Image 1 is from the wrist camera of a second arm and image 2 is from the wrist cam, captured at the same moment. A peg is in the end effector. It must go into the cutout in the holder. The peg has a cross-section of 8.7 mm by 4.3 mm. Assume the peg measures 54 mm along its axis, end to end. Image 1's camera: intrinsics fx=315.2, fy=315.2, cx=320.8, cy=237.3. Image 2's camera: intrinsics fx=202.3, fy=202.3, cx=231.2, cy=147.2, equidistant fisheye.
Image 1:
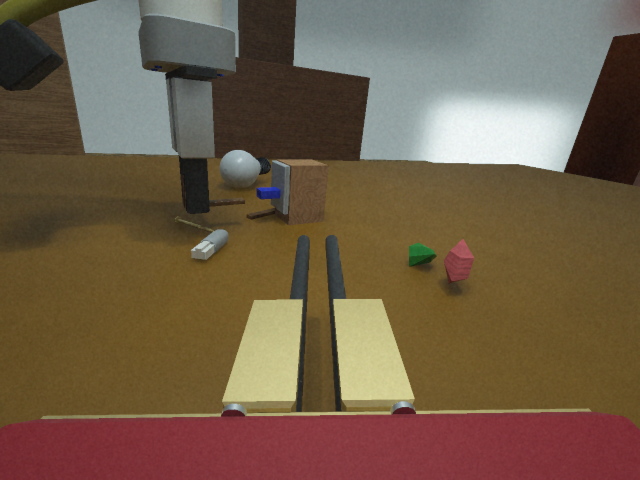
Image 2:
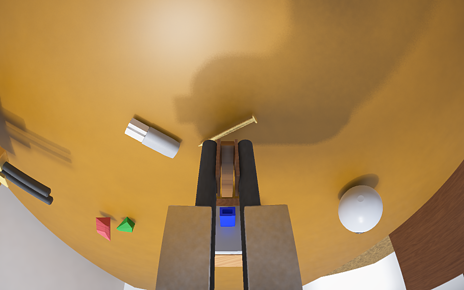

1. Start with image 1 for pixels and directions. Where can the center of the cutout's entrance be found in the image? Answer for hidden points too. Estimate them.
(258, 193)

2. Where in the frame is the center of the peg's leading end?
(243, 200)

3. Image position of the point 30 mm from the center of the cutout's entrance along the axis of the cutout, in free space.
(229, 195)

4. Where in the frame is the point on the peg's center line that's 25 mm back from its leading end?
(218, 202)

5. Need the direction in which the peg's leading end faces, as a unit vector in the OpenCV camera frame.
[0.87, -0.14, 0.48]

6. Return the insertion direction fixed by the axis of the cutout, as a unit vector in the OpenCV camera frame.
[0.86, -0.12, 0.50]

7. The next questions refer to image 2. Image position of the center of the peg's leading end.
(227, 195)

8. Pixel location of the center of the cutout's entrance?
(227, 211)

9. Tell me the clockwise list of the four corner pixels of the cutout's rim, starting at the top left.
(222, 209), (232, 209), (232, 213), (222, 213)

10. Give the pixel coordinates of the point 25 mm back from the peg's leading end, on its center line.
(227, 174)

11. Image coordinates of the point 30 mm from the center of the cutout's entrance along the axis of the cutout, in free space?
(227, 191)

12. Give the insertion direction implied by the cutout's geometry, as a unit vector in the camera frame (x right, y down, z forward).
[-0.01, 0.74, 0.67]

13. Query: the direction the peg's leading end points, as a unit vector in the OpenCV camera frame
[-0.02, 0.76, 0.65]

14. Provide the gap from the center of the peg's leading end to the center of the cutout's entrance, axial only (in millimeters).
16

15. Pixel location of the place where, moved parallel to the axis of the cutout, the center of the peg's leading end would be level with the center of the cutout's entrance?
(227, 205)

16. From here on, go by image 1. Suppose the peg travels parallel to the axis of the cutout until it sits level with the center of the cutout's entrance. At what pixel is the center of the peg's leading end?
(258, 199)

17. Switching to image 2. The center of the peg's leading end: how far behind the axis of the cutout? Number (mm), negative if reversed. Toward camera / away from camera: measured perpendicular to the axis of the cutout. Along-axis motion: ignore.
6

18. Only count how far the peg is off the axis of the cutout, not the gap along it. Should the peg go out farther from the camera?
No

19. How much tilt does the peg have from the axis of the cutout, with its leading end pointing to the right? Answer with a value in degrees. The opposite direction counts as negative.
-1

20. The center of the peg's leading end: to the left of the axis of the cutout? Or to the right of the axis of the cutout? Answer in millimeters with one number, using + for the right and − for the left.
0
